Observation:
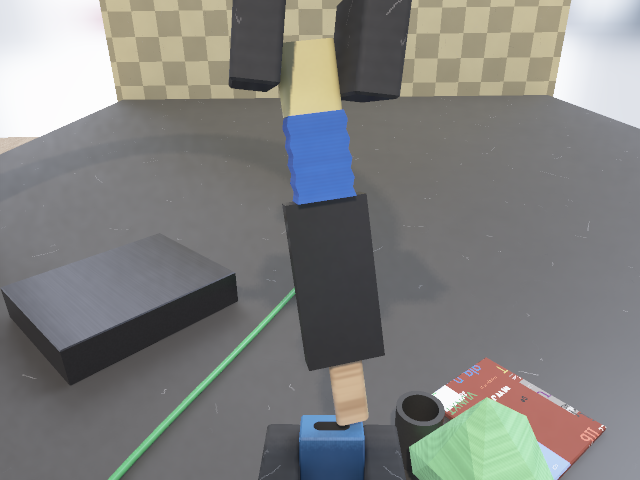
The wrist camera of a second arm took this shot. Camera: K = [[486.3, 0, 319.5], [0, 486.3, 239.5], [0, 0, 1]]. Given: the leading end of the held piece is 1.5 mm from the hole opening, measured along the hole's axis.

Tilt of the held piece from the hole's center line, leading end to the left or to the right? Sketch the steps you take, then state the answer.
Leading end at (352, 420)
50 mm back along its center line: (322, 191)
If it were straight, that would be at (354, 189)
The difference has a component of 31.4 px to the left
At about 5.1 px/mm, that's 31.4 / 5.1 = 6.2 mm
Its back end leans asin(6.2 / 50) = 7° that way, so its leading end points to the right
So: Right

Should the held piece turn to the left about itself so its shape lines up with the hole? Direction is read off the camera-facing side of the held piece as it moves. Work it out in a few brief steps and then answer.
Across its leading end, its midline runs from (336, 423) to (368, 416)
Matched to the hole, that would run from (336, 421) to (369, 418)
So it's rolled about 12° to the right
So: Yes

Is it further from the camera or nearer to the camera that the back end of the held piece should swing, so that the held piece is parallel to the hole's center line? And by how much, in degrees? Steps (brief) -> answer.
If it were straight, the held piece would be seen about 57° from end-on
It's seen about 58° from end-on
Its back end leans 58 - 57 = 1° further from the camera, so its leading end points nearer to the camera
So: Nearer, 1 degree
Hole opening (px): (331, 425)
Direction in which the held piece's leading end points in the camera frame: [0.13, 0.97, 0.19]
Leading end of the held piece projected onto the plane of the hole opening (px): (352, 426)
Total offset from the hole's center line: 4.6 mm
